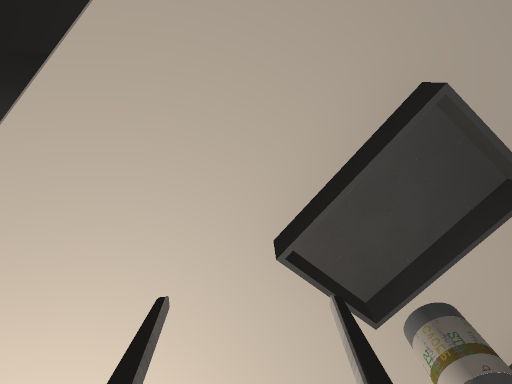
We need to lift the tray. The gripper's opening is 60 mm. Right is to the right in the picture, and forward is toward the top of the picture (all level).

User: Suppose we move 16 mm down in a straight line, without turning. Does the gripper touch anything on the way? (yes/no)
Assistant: no
